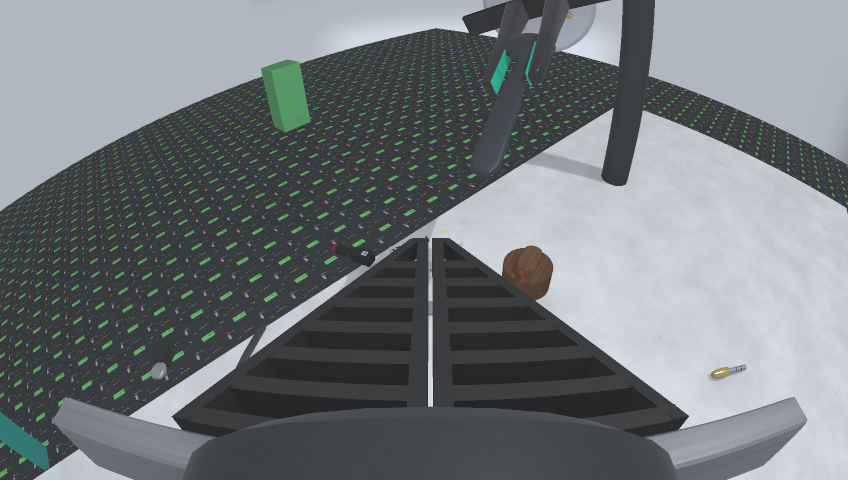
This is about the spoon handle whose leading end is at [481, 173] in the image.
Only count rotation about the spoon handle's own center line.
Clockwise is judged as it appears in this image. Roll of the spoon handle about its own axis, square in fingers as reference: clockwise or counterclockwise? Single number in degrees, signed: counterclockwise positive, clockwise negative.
-22
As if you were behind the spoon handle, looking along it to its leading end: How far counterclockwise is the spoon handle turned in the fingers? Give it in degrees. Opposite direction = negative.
22
